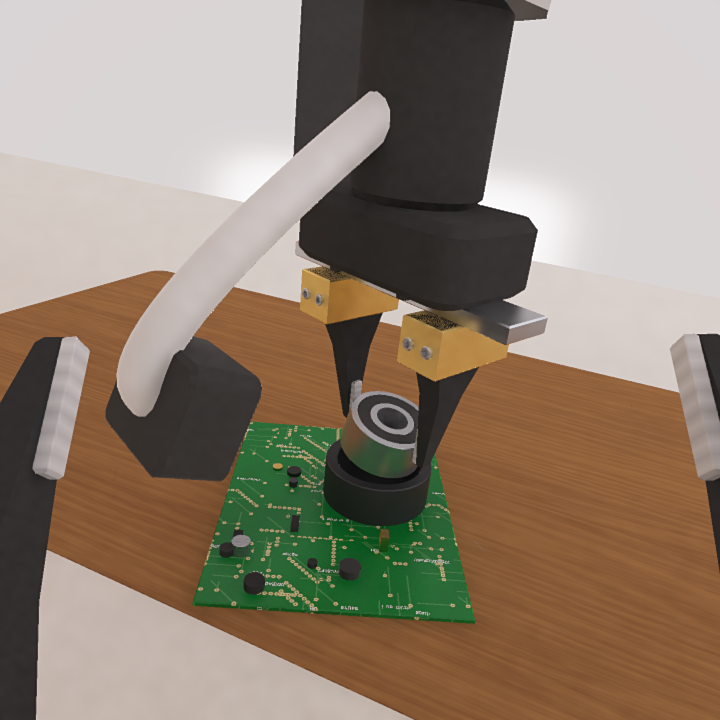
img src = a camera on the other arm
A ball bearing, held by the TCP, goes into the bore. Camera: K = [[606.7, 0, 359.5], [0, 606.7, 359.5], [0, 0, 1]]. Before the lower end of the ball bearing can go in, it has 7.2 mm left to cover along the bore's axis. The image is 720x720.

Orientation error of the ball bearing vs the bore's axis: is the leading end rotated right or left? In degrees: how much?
12° left
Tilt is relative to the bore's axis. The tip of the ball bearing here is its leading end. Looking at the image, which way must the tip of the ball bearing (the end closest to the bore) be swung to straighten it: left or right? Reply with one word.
right
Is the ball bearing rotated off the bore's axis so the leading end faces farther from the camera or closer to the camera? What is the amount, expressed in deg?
9° farther
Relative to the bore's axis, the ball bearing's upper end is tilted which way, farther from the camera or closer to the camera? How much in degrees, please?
9° closer
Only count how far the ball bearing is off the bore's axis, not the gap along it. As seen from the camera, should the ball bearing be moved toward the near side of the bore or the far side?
far
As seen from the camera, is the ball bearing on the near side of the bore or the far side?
near
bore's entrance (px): (379, 459)
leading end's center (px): (380, 447)
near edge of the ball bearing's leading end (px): (374, 475)
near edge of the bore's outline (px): (376, 482)
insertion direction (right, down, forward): [-0.10, 0.92, 0.39]
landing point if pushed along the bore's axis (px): (378, 462)
